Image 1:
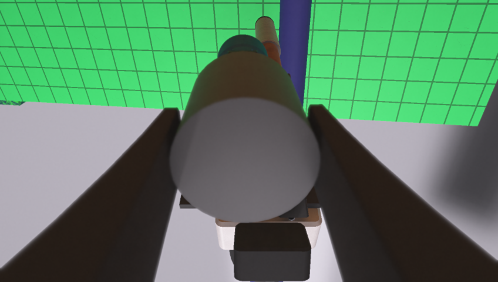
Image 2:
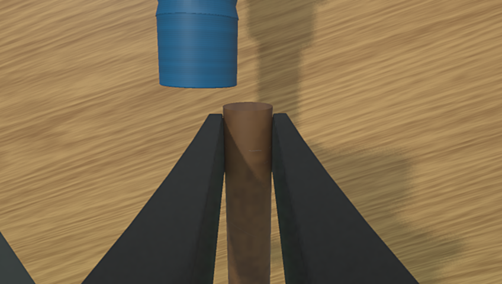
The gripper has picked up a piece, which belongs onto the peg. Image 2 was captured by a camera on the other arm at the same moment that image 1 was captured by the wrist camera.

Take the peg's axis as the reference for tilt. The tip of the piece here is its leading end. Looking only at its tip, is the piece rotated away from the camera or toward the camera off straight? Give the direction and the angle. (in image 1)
Away from the camera, 2°
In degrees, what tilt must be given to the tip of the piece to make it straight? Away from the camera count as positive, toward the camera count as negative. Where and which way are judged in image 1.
-2°
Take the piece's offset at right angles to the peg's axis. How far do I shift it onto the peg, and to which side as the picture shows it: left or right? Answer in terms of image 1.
15 mm to the right
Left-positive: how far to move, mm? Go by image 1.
-15 mm
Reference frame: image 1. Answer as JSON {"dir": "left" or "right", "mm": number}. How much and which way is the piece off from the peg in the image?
{"dir": "left", "mm": 15}
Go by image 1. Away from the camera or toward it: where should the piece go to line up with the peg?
Away from it
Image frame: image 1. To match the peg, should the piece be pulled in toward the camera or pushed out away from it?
Pushed out
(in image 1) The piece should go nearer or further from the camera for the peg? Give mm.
Further, 18 mm.
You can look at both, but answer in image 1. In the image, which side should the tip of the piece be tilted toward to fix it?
Right
